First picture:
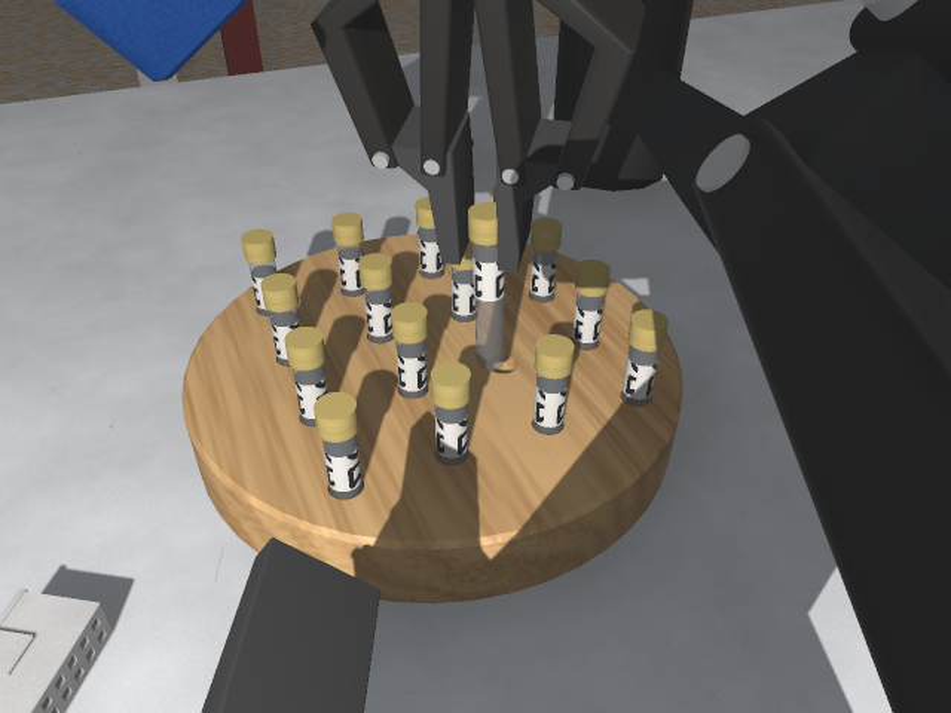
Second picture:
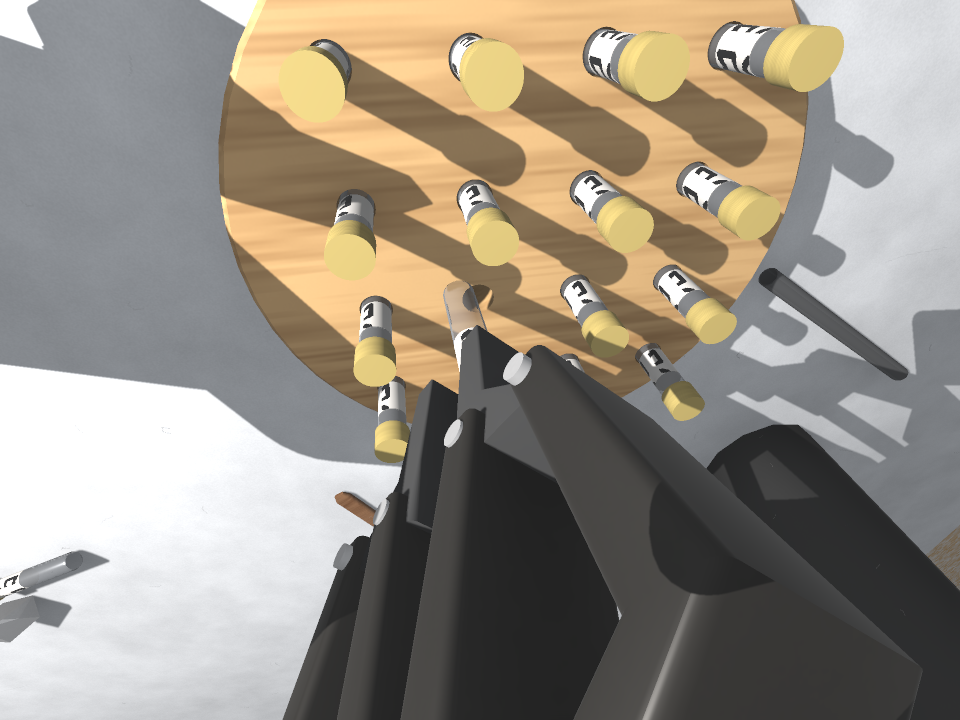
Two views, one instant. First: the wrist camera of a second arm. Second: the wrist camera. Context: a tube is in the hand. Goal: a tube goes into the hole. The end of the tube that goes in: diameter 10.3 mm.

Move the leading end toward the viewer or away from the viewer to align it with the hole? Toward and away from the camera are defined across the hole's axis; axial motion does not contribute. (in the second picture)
away
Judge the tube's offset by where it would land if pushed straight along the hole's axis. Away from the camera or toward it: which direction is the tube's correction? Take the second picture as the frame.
Away from the camera.
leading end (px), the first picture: (490, 361)
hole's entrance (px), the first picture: (502, 364)
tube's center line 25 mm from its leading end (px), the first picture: (489, 304)
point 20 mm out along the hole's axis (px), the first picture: (504, 321)
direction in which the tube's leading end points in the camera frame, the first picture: [0.03, 0.78, 0.62]
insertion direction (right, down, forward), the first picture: [-0.01, 0.79, 0.61]
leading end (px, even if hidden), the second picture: (458, 293)
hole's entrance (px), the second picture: (478, 298)
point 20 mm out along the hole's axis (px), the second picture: (487, 330)
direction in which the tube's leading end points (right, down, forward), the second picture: [-0.17, -0.58, 0.80]
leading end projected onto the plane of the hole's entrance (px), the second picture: (454, 279)
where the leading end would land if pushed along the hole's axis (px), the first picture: (490, 382)
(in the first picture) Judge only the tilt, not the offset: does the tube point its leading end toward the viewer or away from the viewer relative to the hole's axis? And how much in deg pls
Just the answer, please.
1° away
